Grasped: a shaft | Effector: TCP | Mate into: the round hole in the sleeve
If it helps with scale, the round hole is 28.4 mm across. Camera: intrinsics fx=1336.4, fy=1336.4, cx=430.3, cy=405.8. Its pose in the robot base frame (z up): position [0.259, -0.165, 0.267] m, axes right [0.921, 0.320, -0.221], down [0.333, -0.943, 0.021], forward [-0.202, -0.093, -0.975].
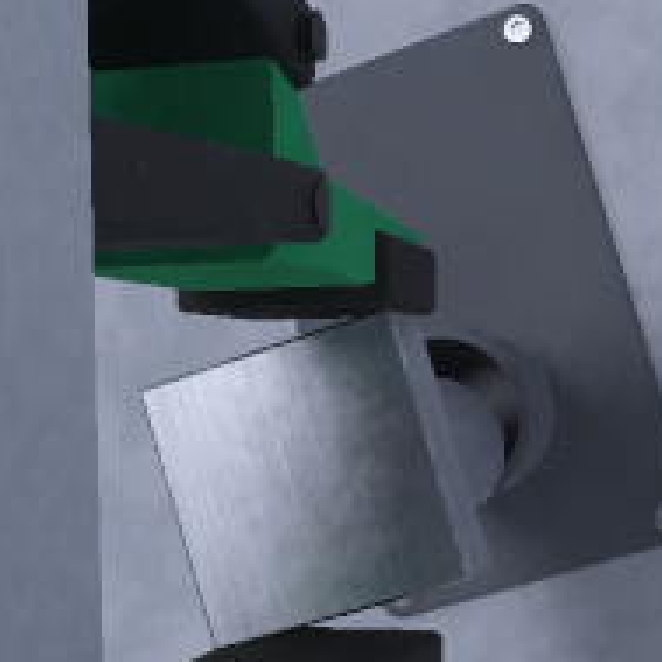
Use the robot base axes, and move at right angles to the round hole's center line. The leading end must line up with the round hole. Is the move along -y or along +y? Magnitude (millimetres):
5.0 mm +y

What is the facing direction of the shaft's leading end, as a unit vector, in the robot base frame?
[0.00, 0.00, -1.00]

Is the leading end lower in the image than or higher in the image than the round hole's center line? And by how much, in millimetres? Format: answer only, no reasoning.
5.3 mm lower

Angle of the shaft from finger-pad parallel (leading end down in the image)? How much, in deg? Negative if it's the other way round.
0.0

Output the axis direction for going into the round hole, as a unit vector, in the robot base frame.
[0.00, 0.00, -1.00]

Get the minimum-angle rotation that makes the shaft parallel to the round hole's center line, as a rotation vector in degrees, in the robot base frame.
[0, 0, 0]

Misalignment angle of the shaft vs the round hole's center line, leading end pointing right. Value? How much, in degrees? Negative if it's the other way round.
0.0
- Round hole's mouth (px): (440, 418)
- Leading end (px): (433, 450)
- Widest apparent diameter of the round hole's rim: 161 px
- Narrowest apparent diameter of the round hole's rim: 156 px
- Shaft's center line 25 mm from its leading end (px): (397, 458)

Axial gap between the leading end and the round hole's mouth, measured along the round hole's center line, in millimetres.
Hard to tell when looking along the axis: about 0 to 23 mm. A look from the side would settle it.
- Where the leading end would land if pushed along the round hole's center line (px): (440, 448)
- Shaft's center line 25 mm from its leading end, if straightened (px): (397, 458)
